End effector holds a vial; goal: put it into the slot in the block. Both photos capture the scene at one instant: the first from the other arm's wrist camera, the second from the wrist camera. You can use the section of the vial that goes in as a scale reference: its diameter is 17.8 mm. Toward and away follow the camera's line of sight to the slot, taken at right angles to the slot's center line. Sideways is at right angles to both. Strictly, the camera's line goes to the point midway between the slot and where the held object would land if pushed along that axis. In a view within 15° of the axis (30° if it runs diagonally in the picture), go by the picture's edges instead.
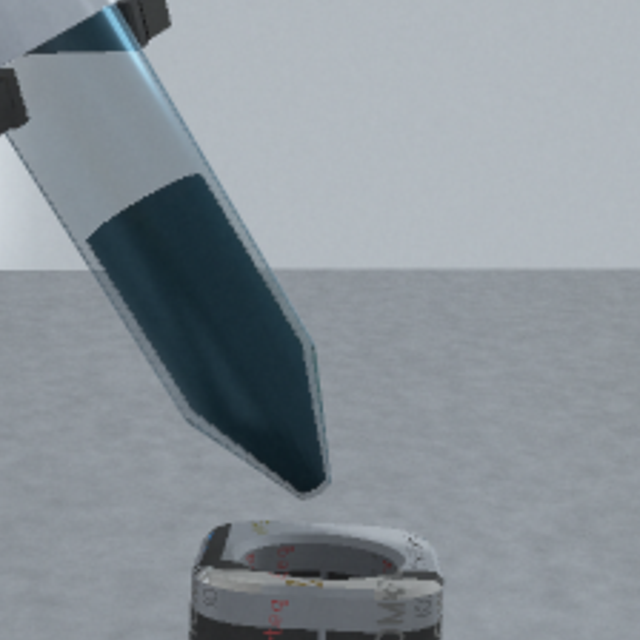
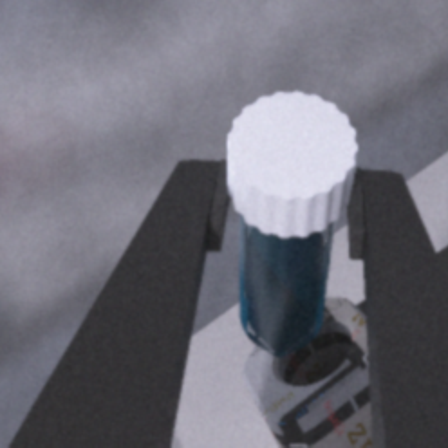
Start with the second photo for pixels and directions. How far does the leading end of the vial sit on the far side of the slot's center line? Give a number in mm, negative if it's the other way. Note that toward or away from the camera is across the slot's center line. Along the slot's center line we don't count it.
-1.5
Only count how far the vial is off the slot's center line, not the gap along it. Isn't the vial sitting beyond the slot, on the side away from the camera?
No
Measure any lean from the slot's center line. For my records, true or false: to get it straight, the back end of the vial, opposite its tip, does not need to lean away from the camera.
False
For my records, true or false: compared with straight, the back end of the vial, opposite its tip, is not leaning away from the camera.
True
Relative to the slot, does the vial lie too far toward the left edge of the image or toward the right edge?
It lies too far toward the left edge.
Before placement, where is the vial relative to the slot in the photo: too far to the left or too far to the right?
It's too far to the left.
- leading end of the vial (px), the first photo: (315, 488)
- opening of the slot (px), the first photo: (318, 555)
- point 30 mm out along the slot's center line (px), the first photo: (333, 299)
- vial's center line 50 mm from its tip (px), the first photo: (97, 130)
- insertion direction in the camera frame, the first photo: [-0.06, 1.00, 0.07]
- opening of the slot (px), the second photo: (313, 349)
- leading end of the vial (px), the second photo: (279, 347)
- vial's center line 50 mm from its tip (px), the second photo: (287, 217)
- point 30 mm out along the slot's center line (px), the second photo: (260, 242)
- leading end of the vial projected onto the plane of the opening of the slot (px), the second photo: (290, 369)
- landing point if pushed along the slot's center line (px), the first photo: (312, 540)
